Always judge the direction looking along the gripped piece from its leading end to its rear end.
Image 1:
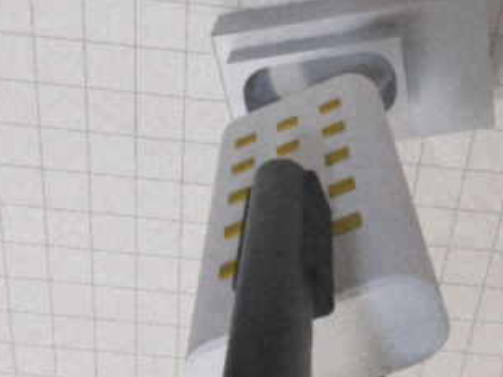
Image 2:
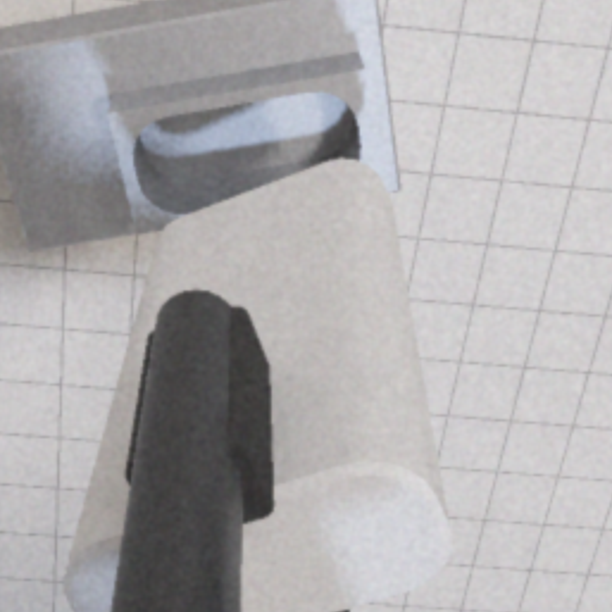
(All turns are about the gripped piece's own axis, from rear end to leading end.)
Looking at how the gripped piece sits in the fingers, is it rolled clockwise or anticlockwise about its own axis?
clockwise
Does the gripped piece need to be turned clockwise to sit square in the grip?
no
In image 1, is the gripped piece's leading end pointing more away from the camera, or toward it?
away
